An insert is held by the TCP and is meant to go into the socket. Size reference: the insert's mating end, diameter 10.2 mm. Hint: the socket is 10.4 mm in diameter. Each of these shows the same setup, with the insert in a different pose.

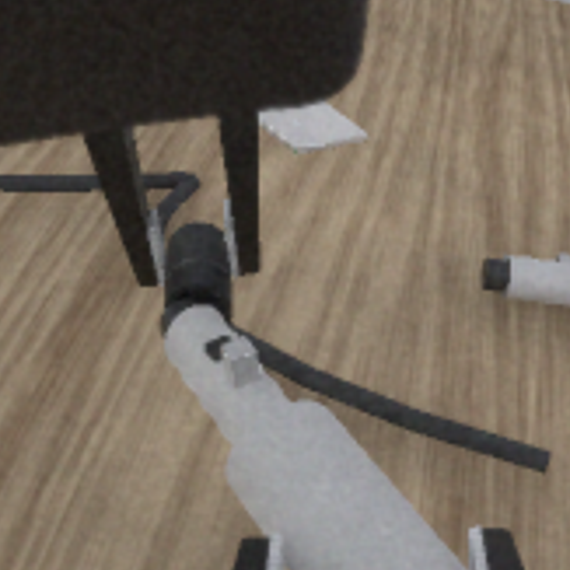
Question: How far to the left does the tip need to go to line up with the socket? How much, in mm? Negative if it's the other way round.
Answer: -3
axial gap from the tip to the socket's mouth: 2 mm

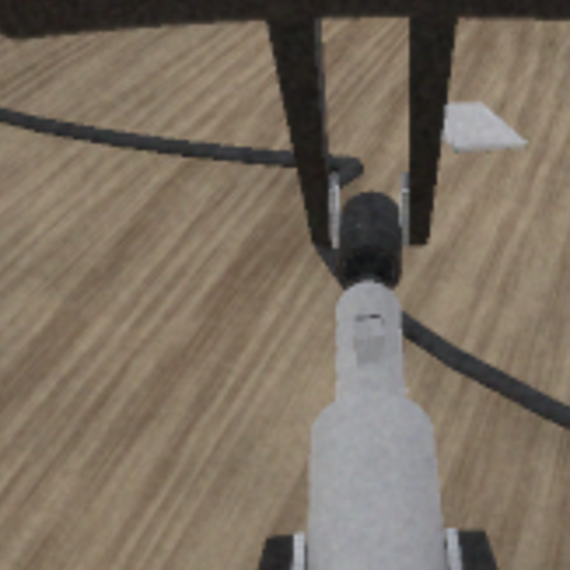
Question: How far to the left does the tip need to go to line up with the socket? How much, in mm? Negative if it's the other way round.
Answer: 0
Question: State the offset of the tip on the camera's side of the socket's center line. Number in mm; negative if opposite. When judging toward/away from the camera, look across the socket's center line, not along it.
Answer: 0
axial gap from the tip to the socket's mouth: 7 mm

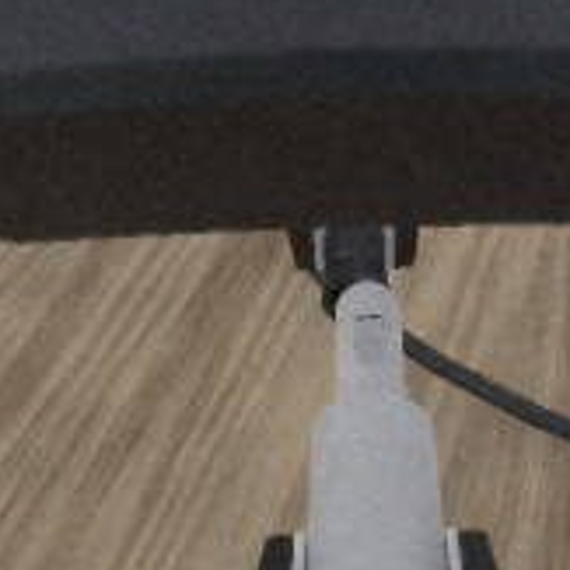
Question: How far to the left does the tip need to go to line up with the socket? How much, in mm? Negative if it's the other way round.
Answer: 3
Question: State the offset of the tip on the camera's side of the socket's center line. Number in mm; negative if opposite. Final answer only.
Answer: 3
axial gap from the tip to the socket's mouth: 1 mm

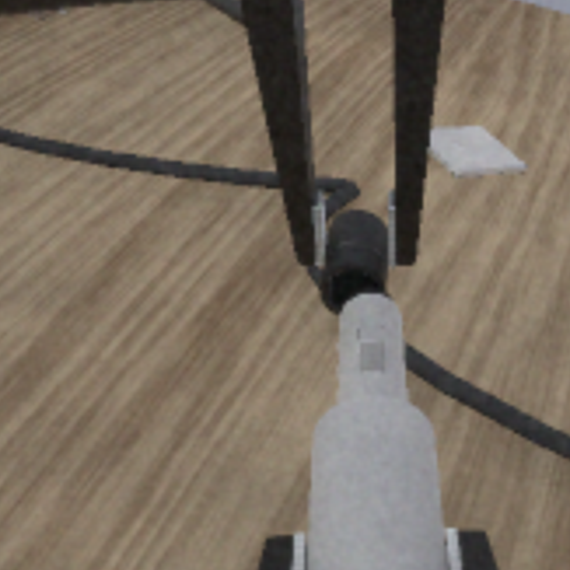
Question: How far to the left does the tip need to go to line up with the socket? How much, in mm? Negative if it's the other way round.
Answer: 4
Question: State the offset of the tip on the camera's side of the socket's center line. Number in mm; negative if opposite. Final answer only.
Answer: -3
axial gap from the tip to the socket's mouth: 0 mm

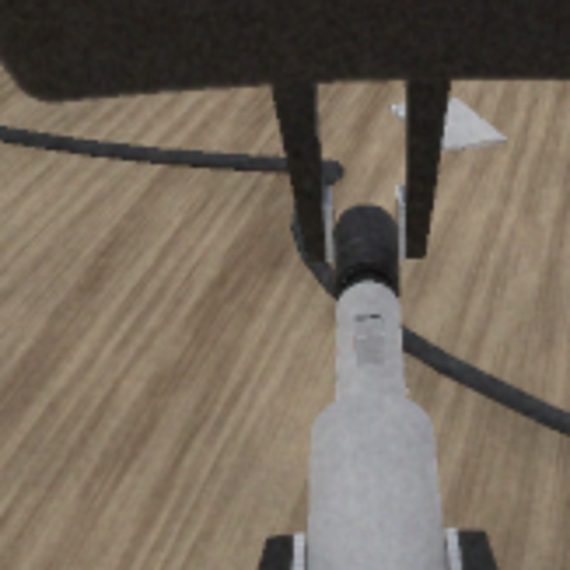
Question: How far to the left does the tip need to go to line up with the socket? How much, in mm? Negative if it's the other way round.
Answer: 0
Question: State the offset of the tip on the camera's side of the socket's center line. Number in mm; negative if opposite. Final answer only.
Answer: 0
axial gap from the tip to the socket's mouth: 1 mm

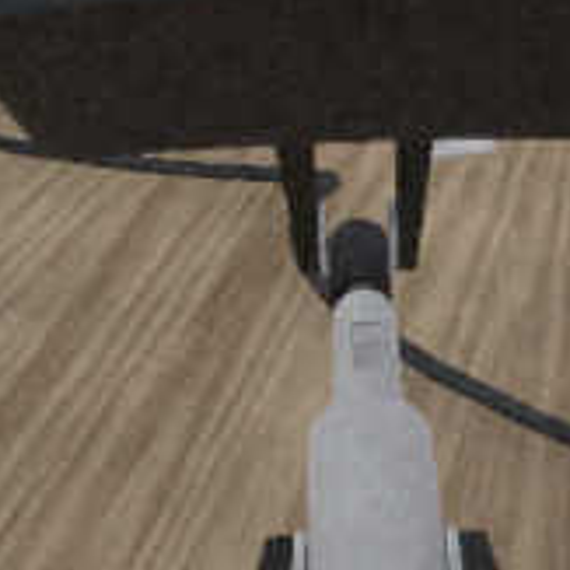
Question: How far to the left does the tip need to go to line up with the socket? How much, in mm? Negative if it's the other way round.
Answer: 1
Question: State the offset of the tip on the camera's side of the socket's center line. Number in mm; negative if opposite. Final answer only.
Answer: 5
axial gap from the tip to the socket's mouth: 6 mm

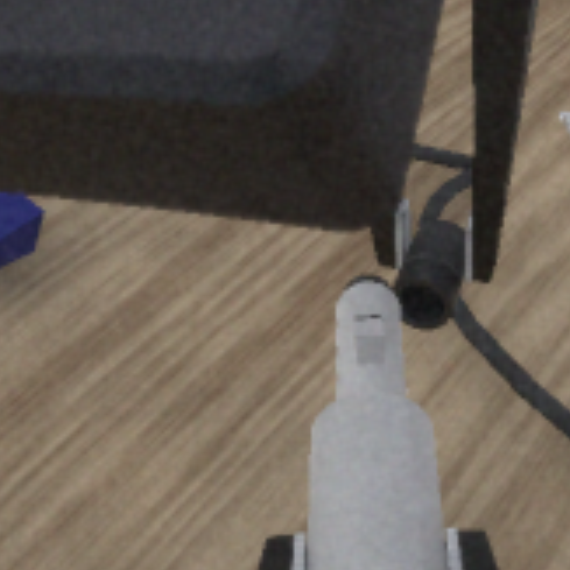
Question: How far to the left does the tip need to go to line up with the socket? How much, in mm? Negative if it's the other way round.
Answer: -11
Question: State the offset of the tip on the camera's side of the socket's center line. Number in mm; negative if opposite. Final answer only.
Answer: 3
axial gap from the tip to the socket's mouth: 6 mm
